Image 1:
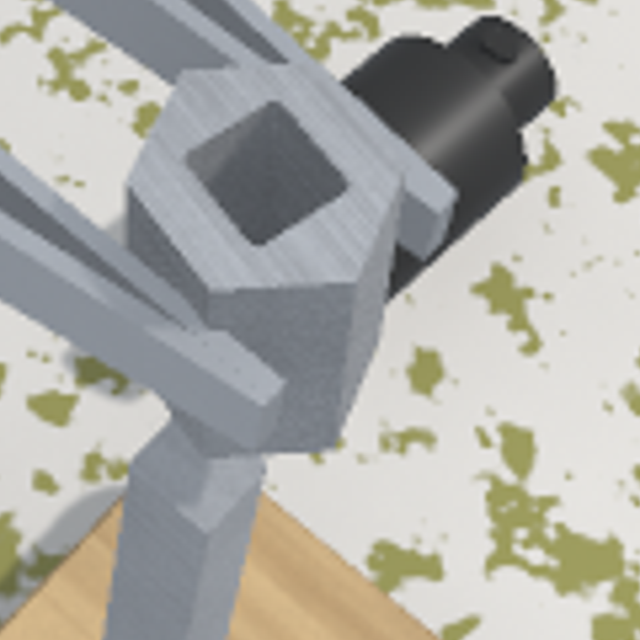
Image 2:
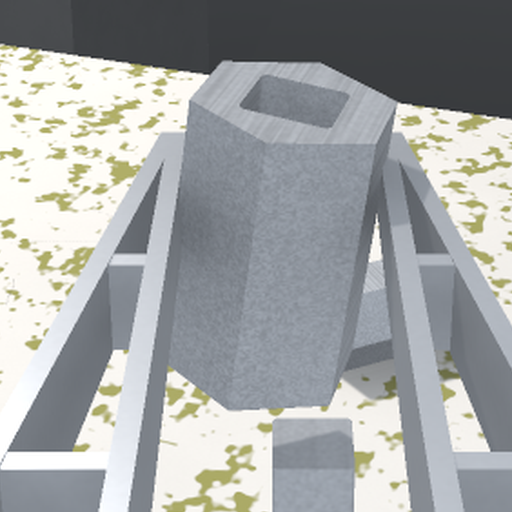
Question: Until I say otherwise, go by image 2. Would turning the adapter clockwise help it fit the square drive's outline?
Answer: No.

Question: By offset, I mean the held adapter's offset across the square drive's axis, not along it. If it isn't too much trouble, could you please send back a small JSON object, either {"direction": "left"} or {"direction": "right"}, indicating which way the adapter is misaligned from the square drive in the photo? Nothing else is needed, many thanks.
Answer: {"direction": "left"}

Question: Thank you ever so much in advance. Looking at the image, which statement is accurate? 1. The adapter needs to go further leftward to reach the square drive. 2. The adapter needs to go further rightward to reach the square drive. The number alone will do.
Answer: 2

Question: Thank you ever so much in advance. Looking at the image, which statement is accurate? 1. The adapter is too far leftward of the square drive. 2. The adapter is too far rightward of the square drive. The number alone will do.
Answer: 1

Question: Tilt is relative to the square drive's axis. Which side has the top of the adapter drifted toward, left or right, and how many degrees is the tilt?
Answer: Right, 7.6°

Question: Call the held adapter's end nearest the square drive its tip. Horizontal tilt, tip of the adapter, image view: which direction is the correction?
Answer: Right
